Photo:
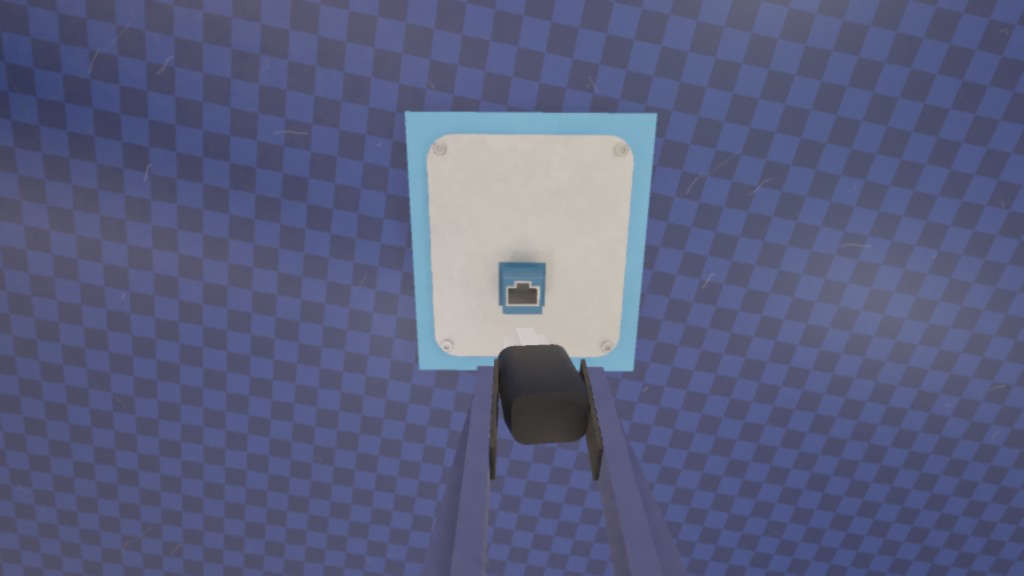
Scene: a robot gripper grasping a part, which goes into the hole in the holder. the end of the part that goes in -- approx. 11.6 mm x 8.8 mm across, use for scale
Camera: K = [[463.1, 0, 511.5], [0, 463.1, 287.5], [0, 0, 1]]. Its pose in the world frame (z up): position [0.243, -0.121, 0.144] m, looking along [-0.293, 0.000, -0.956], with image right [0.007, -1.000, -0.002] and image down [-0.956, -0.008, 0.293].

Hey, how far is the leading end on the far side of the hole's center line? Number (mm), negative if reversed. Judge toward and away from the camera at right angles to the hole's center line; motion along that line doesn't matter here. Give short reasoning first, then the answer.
Leading end at (523, 345), hole at (522, 296)
Gap along the axis ≈ 51.3 mm
Pushed straight in, it lands at (521, 292)
Its miss has a component of 4.4 px towards the camera
Scale that way ≈ 2.4 px/mm
Offset = 4.4 / 2.4 = 1.8 mm
Answer: -1.8
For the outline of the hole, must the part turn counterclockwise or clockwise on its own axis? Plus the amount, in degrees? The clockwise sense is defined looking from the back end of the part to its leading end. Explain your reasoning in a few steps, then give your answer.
Across its leading end, its midline runs from (504, 346) to (543, 344)
Matched to the hole, that would run from (504, 346) to (543, 344)
So it's rolled about 0°
Answer: 0°
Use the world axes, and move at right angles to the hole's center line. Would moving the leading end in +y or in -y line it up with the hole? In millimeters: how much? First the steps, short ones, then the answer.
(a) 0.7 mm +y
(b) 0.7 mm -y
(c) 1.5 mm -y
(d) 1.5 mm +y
Move right ≈ 0.6 mm, along [0.07, -1.00, 0.00]
Move away from the camera ≈ 1.8 mm, along [-1.00, -0.07, 0.00]
y: 0.6 × -1.0 + 1.8 × -0.07 = -0.7 mm
Answer: b
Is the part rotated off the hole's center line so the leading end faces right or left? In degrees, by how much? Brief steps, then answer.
Leading end at (523, 345)
30 mm back along its center line: (542, 397)
If it were straight, that would be at (526, 399)
The difference has a component of 15.8 px right
At about 4.39 px/mm, that's 15.8 / 4.39 = 3.6 mm
Its back end leans asin(3.6 / 30) = 7° that way, so its leading end points left
Answer: Left, 7°
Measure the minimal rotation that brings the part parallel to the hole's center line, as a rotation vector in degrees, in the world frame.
[-7, -1, 0]
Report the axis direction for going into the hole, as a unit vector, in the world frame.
[0.00, 0.00, -1.00]
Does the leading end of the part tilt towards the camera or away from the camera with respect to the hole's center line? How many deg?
Away, 1°
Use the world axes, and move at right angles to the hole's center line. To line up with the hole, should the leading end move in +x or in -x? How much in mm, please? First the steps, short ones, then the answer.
Move right ≈ 0.6 mm, along [0.07, -1.00, 0.00]
Move away from the camera ≈ 1.8 mm, along [-1.00, -0.07, 0.00]
x: 0.6 × 0.07 + 1.8 × -1.0 = -1.8 mm
Answer: -x, 1.8 mm
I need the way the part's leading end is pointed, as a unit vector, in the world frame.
[-0.02, 0.12, -0.99]
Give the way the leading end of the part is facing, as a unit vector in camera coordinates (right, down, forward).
[-0.12, -0.27, 0.95]
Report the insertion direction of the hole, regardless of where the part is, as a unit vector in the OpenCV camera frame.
[0.00, -0.29, 0.96]
